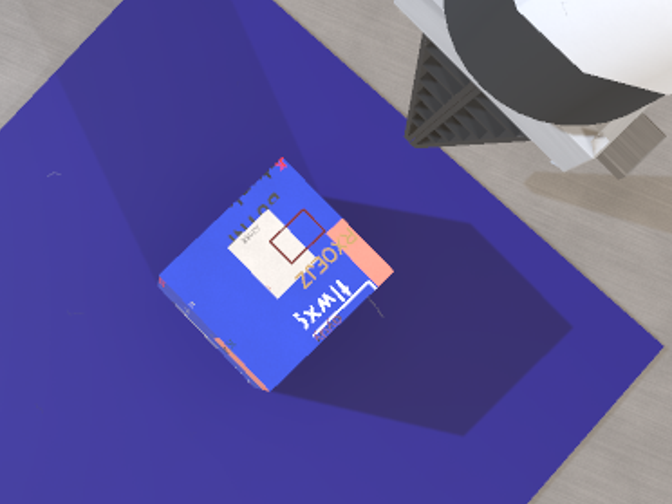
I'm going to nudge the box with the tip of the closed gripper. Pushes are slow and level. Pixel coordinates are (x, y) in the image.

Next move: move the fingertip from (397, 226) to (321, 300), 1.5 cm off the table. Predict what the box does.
It slides, and turns clockwise by about 15° (seen from above).
